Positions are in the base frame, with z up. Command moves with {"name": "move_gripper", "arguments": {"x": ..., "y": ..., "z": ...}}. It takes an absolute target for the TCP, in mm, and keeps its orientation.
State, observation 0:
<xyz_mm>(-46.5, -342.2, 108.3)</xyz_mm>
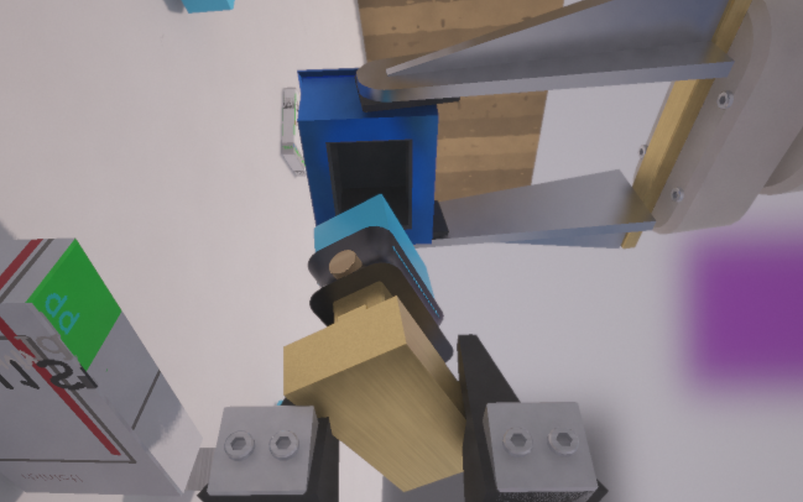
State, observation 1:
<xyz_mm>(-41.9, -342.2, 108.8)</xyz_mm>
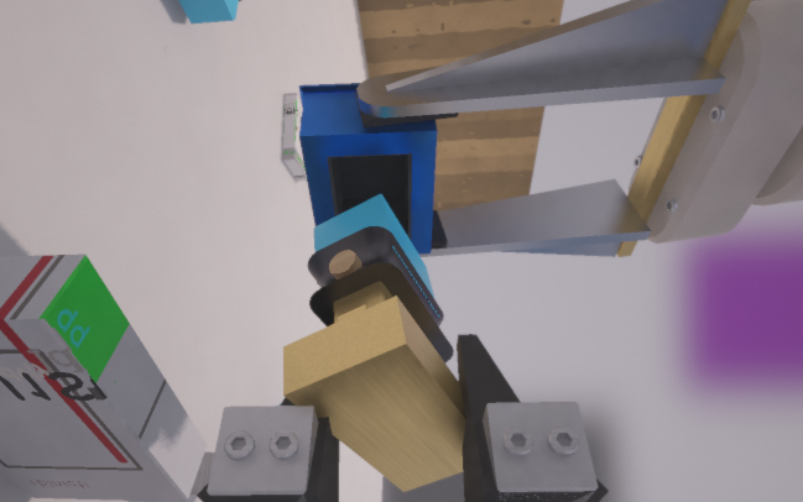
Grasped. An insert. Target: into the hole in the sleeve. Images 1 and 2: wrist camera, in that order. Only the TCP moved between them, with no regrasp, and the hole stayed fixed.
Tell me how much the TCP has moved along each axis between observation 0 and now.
(4.6, 0.0, 0.5)
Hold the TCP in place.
{"name": "move_gripper", "arguments": {"x": -41.9, "y": -342.2, "z": 108.8}}
